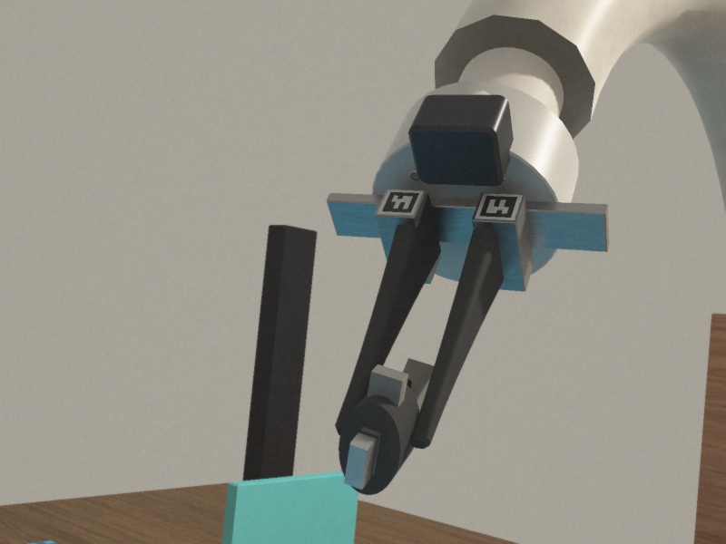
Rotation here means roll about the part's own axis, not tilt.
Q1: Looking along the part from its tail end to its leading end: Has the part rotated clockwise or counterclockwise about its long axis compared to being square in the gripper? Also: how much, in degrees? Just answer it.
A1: Counterclockwise, 12°
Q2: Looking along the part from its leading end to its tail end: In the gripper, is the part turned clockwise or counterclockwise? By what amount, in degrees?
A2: Clockwise, 12°
